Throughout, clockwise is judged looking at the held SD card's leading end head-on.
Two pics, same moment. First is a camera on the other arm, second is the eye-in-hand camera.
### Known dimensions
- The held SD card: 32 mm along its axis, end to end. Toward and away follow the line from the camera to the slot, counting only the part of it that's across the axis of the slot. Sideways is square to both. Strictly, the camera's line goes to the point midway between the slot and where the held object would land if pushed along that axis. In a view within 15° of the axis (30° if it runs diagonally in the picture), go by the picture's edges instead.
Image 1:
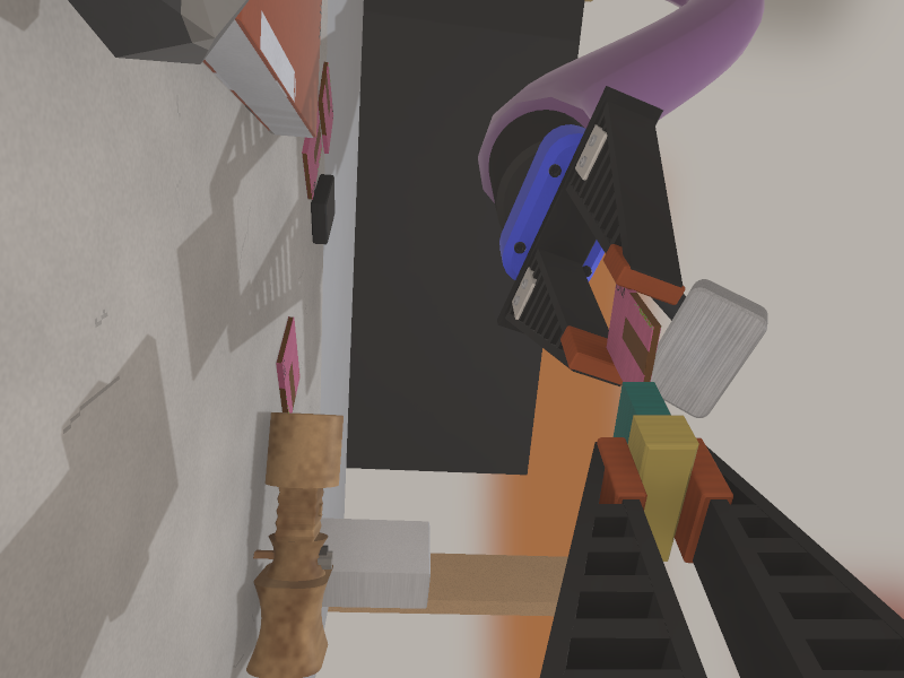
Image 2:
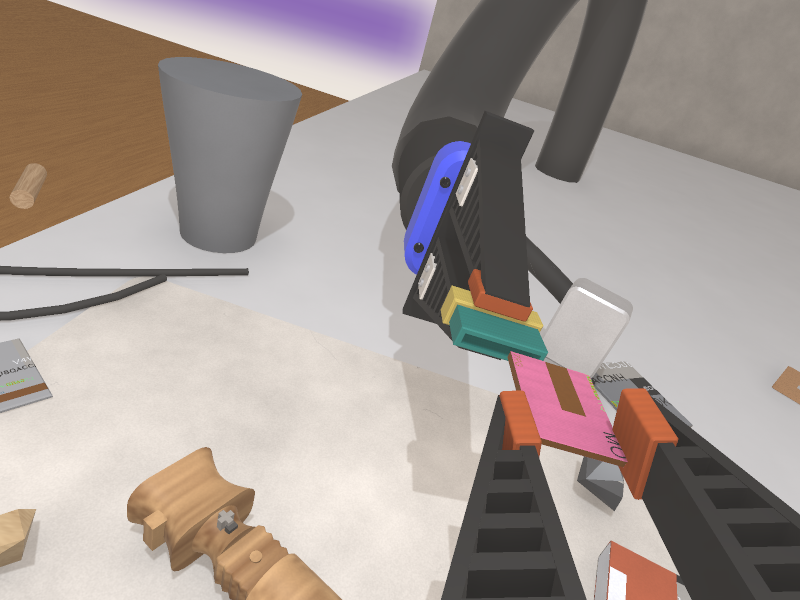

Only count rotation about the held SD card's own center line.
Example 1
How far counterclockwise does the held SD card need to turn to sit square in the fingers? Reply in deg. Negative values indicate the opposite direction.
-20
